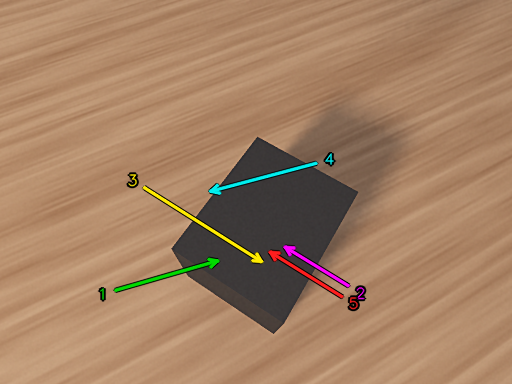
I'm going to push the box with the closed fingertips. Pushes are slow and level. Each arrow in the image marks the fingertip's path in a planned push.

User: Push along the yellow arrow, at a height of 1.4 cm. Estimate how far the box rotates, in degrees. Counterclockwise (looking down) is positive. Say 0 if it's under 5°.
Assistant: 28
